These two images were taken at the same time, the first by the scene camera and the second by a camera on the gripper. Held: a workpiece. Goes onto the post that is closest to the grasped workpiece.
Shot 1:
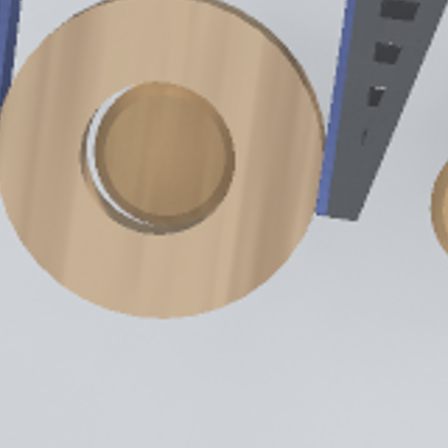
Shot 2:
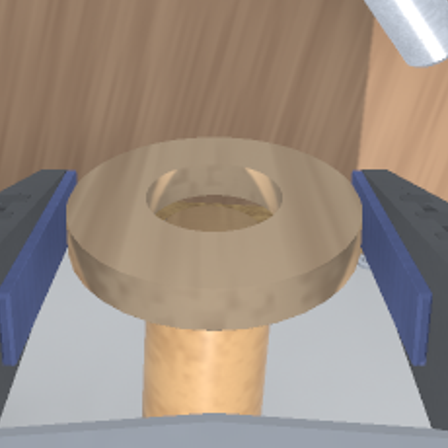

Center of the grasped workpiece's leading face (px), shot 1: (163, 150)
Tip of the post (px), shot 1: (164, 155)
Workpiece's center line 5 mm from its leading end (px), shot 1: (158, 157)
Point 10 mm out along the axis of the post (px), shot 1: (151, 167)
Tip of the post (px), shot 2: (213, 233)
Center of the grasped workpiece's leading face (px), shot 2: (214, 228)
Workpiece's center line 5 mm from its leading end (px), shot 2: (214, 200)
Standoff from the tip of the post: 1.5 mm
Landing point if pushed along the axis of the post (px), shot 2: (213, 236)
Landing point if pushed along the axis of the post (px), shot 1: (165, 149)
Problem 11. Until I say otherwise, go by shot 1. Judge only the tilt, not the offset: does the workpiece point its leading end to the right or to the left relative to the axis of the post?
Left
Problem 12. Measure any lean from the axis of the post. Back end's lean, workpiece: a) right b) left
a
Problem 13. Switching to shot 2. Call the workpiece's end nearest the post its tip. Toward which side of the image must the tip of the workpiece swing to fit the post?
Left
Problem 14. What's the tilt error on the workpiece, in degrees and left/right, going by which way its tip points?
3° right
